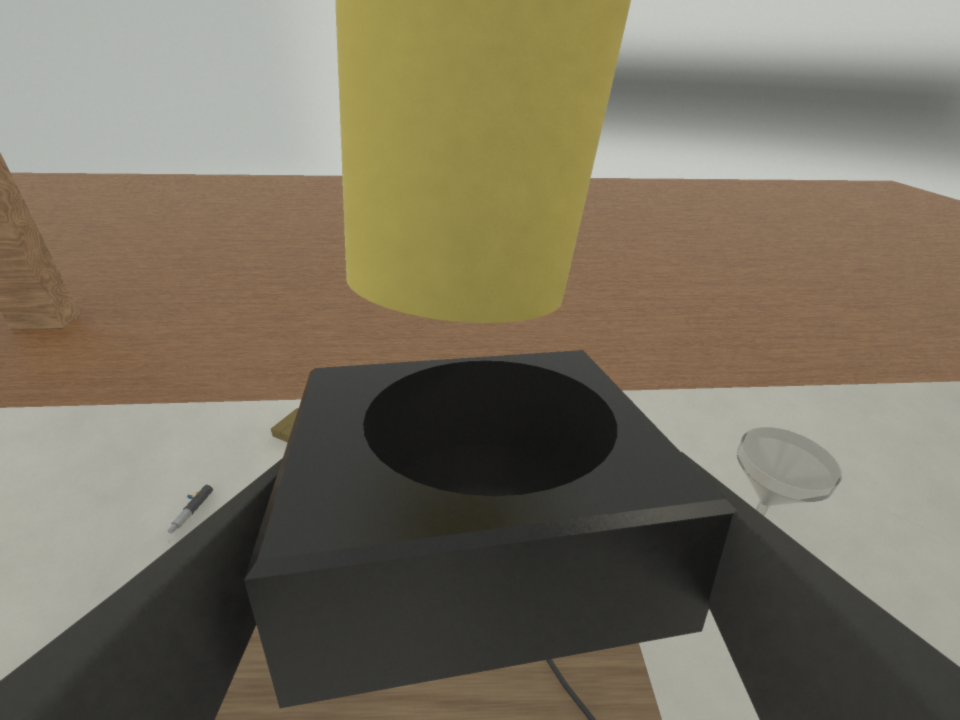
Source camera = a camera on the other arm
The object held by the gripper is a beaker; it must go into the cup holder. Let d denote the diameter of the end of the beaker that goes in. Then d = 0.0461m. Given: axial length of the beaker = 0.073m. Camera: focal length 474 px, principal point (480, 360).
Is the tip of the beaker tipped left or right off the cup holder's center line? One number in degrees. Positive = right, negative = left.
-6
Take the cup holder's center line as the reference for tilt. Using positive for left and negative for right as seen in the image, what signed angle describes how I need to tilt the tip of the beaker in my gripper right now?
-6°
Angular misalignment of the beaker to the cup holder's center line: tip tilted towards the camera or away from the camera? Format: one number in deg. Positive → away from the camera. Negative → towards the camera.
1
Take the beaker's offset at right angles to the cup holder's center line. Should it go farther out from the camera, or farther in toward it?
Farther in toward the camera, 3.8 mm.
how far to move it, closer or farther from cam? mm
closer, 3.8 mm
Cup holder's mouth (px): (489, 412)
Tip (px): (456, 282)
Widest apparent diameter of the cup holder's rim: 253 px
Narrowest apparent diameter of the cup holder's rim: 134 px
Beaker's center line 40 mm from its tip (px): (476, 68)
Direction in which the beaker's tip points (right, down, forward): [-0.11, 0.89, 0.43]
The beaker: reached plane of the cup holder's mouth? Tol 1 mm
No
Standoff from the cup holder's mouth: 30.3 mm
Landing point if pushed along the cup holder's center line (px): (458, 404)
